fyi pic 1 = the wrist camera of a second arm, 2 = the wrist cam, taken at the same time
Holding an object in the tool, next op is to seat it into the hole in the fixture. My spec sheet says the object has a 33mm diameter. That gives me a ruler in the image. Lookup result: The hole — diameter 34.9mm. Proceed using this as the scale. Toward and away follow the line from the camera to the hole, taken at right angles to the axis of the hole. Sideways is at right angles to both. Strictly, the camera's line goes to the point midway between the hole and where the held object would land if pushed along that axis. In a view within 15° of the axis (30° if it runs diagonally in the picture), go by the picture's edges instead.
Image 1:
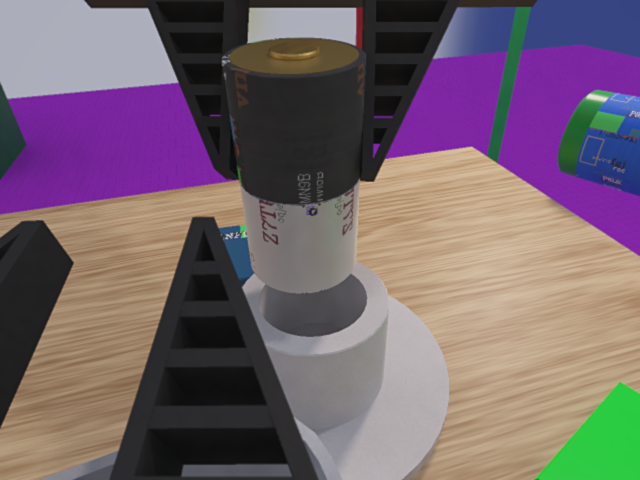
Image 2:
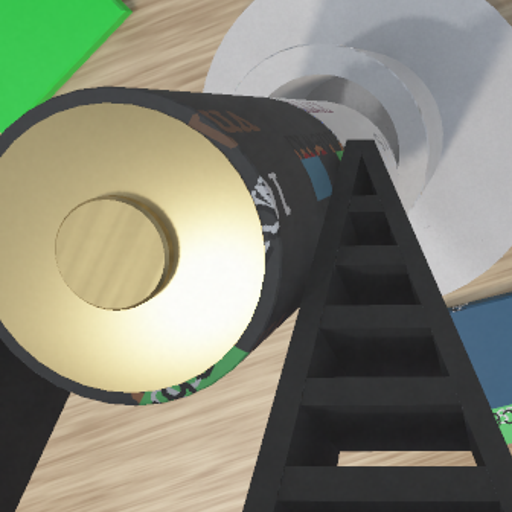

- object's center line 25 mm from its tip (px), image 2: [270, 197]
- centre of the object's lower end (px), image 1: [303, 257]
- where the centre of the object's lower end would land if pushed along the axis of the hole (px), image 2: [337, 170]
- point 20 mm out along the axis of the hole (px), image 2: [292, 164]
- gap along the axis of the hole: 12.2 mm
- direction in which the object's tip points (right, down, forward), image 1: [0.01, 0.79, 0.61]
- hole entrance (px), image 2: [324, 150]
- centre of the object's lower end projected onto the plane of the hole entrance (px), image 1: [305, 287]
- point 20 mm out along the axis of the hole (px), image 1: [310, 245]
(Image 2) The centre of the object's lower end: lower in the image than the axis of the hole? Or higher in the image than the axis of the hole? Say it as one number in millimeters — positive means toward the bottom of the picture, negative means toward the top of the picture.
5.4
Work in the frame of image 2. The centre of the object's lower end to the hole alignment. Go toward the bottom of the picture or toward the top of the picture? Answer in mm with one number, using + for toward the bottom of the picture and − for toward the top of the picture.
-5.4
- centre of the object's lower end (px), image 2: [321, 179]
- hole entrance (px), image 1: [312, 296]
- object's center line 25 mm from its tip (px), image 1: [300, 188]
